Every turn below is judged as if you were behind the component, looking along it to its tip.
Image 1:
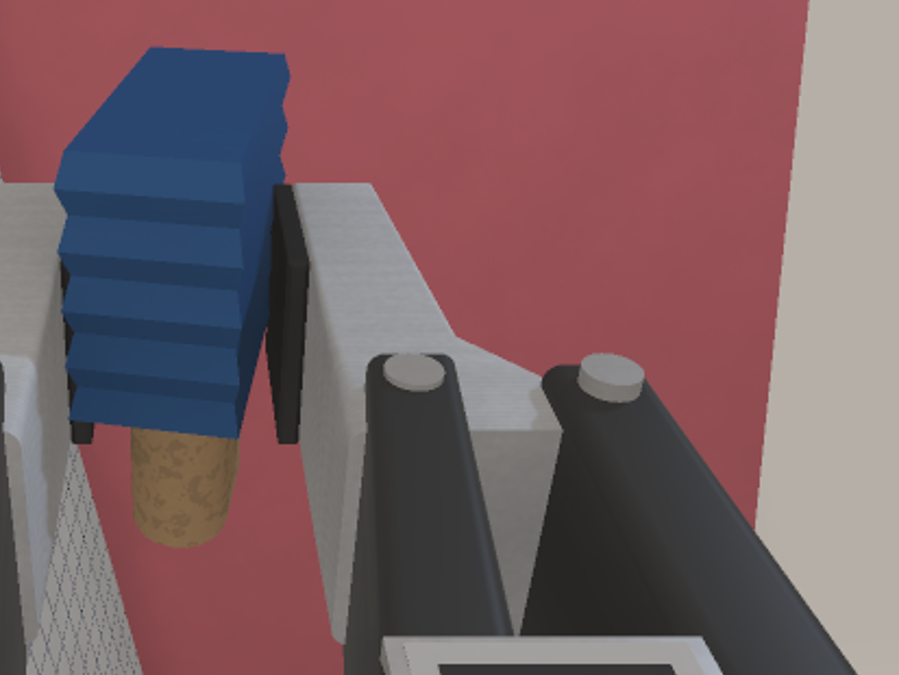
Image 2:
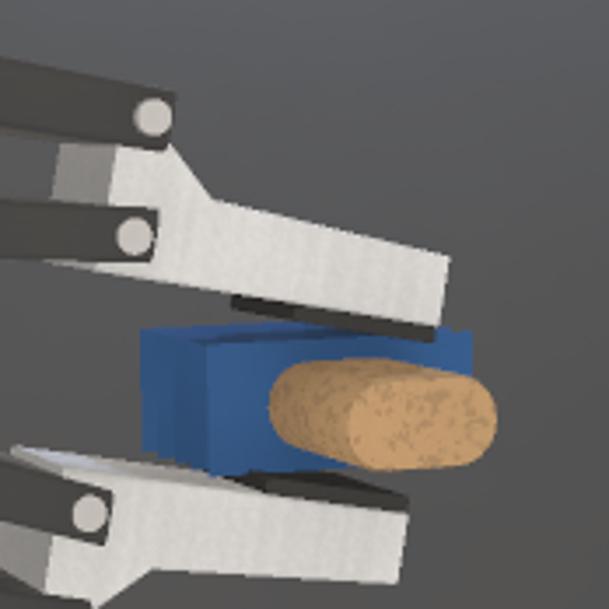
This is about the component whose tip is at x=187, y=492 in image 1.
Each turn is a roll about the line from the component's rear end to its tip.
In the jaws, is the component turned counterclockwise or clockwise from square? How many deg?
Clockwise, 11°

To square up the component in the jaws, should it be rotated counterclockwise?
Yes

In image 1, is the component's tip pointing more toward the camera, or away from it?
Away
